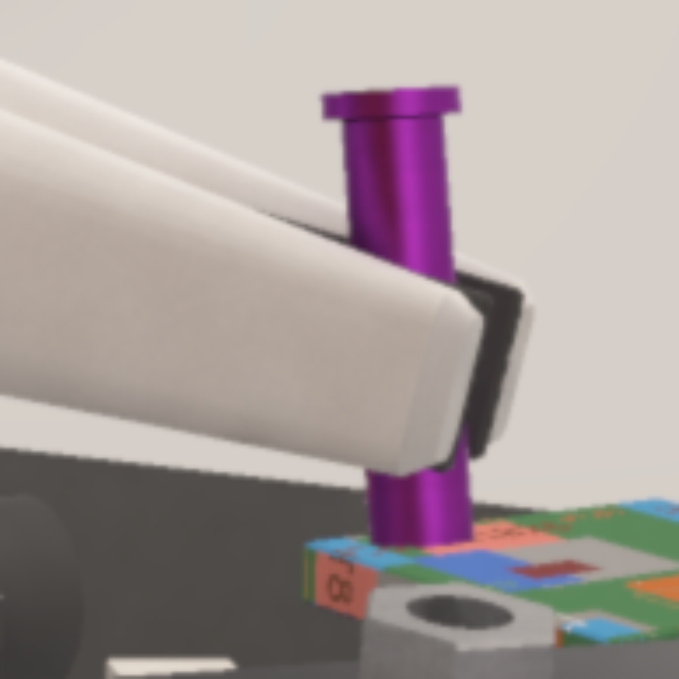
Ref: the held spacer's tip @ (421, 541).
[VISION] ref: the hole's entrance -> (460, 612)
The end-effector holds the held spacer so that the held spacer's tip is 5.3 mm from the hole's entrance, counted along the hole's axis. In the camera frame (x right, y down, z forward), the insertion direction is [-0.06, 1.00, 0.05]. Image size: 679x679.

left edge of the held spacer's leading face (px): (369, 543)
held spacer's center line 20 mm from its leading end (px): (402, 265)
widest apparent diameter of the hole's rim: 108 px
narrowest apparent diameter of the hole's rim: 32 px
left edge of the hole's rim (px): (406, 606)
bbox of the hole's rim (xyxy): [406, 595, 513, 629]
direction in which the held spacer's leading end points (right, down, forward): [0.05, 0.99, -0.13]
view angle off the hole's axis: 73 degrees
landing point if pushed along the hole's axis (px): (417, 613)
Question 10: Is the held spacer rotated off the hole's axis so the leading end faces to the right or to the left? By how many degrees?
8 degrees right
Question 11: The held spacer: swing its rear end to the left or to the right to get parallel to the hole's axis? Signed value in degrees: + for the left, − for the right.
-8
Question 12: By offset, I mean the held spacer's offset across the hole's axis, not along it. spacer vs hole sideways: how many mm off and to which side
3.1 mm, left
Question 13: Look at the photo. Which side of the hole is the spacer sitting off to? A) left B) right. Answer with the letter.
A
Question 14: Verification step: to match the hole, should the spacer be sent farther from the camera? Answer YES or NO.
YES
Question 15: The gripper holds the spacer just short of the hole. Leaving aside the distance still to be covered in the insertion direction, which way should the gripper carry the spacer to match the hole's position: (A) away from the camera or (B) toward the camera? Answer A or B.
A
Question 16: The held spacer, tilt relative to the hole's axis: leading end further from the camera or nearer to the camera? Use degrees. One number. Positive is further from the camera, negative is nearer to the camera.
-10
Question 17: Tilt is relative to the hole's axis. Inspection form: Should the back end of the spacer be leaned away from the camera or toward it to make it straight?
The back end should be leaned 10° toward the camera.
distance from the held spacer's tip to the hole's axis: 3.4 mm
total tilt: 13 degrees
